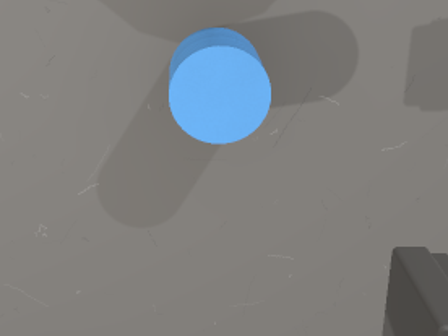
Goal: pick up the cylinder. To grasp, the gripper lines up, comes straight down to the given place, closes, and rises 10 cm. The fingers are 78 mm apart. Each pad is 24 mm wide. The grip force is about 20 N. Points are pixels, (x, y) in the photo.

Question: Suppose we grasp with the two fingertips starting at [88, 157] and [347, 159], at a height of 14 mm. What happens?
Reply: It slips out as the fingers close.
